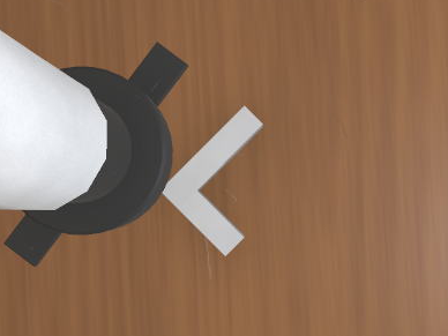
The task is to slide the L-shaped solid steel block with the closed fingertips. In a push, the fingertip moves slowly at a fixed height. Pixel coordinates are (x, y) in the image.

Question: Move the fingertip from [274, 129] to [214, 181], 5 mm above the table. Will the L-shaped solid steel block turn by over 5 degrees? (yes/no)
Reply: no
